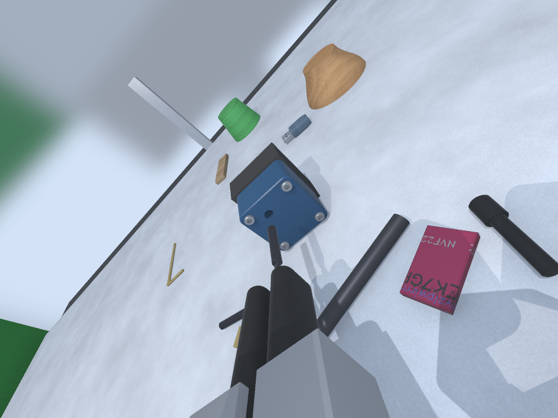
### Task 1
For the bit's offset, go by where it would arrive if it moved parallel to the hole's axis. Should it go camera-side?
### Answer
No.

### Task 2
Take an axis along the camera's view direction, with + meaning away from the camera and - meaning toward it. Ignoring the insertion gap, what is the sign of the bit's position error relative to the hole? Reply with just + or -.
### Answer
-

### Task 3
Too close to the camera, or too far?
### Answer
Too close.

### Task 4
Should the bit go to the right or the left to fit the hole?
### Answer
It should go to the right.

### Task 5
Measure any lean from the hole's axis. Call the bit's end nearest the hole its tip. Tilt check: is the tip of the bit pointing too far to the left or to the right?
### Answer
right

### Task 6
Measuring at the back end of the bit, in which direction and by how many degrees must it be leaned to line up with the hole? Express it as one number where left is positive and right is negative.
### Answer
-5°

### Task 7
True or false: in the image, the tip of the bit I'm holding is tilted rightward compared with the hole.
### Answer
True
